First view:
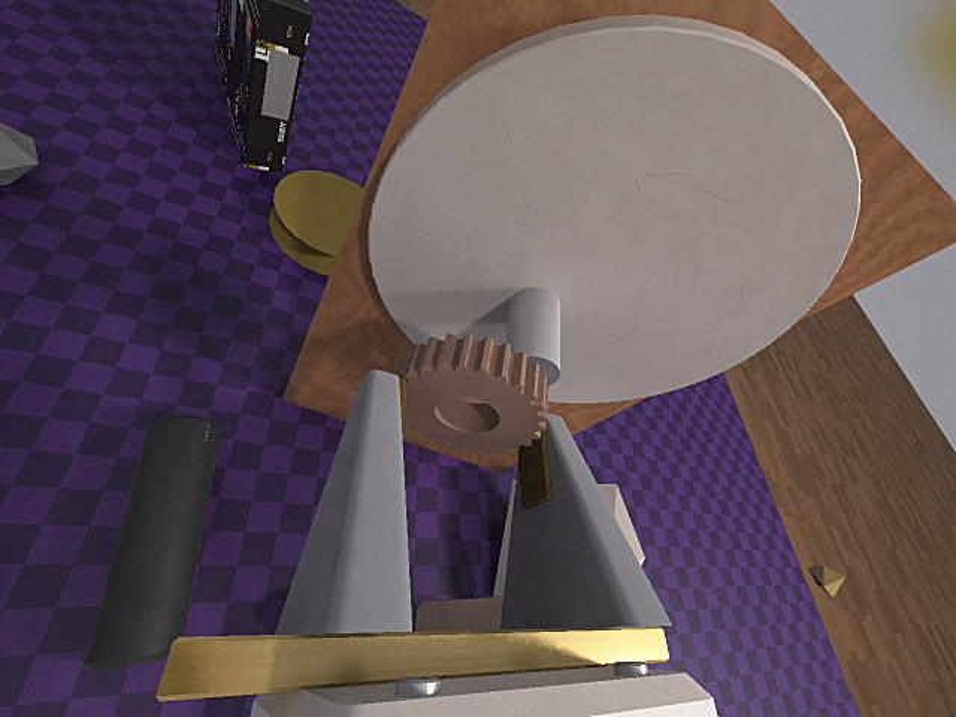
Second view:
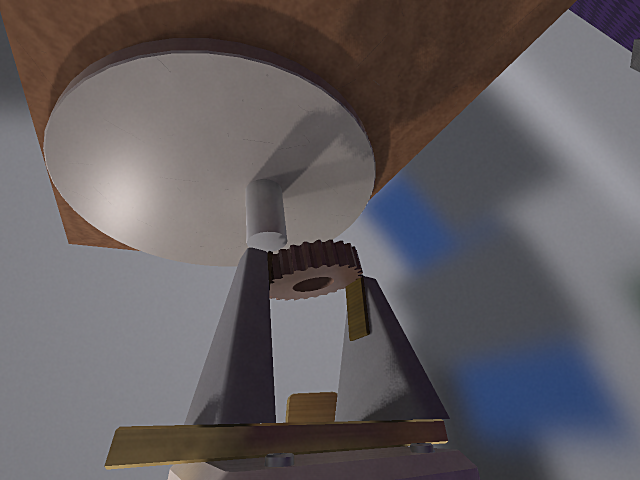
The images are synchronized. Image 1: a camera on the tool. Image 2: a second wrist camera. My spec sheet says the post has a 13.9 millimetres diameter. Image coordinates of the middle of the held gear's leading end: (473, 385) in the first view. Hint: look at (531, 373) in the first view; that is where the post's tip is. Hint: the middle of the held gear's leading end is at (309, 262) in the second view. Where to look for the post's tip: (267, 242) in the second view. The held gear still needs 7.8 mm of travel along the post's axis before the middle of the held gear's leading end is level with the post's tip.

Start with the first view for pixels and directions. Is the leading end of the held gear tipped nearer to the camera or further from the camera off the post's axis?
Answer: Further
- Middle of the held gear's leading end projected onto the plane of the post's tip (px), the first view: (477, 358)
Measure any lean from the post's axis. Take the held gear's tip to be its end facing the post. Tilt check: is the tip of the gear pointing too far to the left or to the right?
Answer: right
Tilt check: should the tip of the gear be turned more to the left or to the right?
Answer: left
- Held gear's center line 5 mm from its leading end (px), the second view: (311, 275)
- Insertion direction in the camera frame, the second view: [-0.15, -0.86, 0.49]
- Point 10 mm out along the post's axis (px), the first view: (530, 408)
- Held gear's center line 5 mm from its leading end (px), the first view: (469, 403)
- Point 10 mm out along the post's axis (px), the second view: (269, 268)
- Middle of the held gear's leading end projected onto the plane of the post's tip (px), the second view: (306, 243)
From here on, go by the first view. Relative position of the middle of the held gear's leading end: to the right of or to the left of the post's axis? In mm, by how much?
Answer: 13 mm left
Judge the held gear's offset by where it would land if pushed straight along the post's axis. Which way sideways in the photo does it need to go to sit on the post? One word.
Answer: right
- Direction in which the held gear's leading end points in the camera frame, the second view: [-0.19, -0.88, 0.43]
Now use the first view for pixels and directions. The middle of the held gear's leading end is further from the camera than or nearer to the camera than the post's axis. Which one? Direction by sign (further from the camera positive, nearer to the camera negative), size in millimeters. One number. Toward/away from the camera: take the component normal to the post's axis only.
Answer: -4
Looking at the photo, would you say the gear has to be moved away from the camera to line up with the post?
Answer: Yes
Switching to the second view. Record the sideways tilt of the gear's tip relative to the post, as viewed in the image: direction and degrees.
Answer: Left, 3°
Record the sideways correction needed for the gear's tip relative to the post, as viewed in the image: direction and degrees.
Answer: Right, 3°
